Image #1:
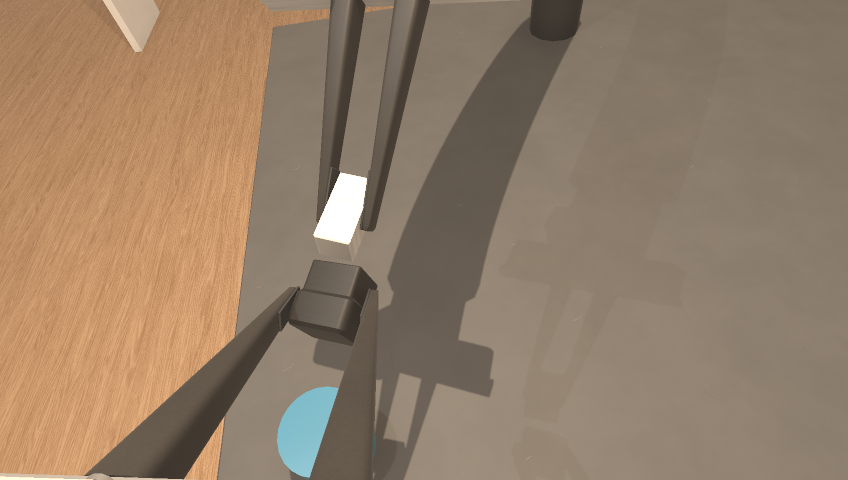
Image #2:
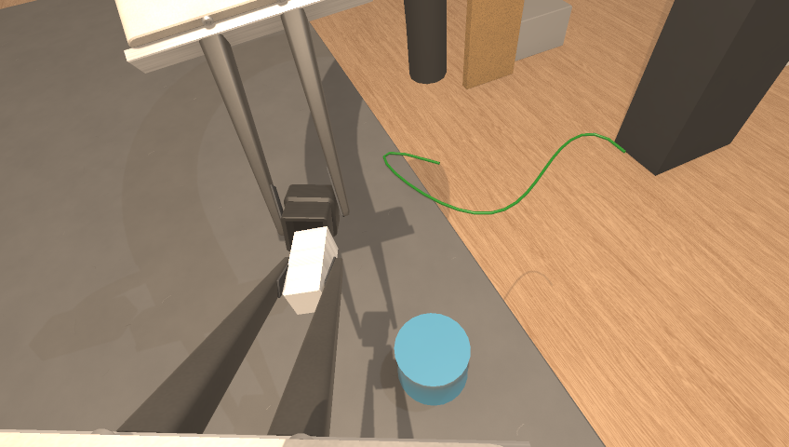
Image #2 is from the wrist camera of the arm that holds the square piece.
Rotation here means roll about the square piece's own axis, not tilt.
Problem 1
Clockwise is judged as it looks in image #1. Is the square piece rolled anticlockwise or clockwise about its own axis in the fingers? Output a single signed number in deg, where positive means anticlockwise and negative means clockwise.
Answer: -13
